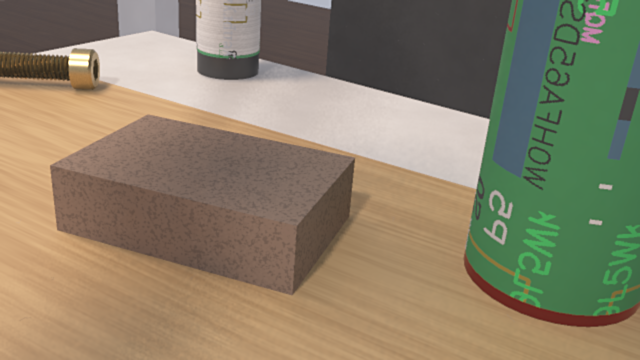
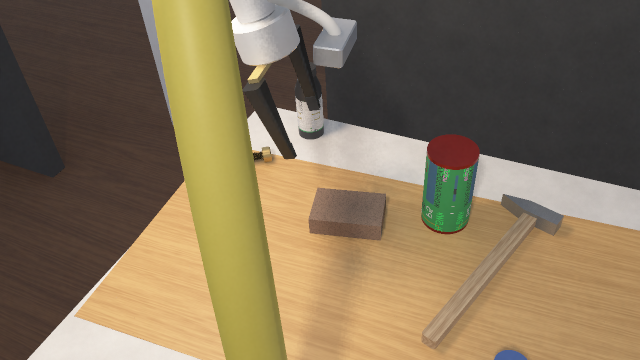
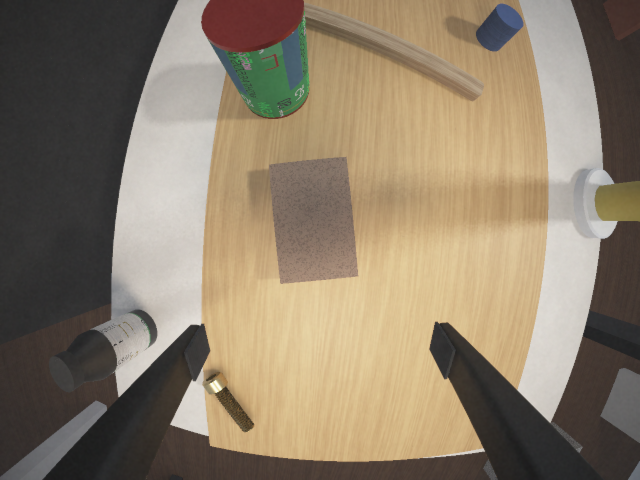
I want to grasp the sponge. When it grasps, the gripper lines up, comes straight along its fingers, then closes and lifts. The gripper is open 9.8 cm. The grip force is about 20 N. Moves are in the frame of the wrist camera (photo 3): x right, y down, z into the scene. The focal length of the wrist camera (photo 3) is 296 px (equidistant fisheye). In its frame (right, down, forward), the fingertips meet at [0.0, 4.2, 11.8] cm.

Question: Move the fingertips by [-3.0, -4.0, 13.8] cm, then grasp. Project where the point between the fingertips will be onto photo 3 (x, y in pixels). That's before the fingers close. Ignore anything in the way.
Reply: [285, 242]

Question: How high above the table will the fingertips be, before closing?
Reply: 1.2 cm

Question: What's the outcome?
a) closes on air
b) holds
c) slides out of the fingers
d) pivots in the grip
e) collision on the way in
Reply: e

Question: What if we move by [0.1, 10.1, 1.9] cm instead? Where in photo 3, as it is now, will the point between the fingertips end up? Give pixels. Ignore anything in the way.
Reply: [320, 478]

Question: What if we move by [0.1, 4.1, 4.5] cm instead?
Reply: [321, 378]

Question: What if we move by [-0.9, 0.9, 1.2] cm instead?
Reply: [300, 350]

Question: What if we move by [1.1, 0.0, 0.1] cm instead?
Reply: [344, 340]

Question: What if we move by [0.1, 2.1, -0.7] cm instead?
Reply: [322, 392]

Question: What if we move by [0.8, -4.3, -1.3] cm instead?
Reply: [341, 236]

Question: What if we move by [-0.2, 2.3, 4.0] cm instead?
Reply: [316, 355]

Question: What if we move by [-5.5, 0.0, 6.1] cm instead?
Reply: [232, 306]
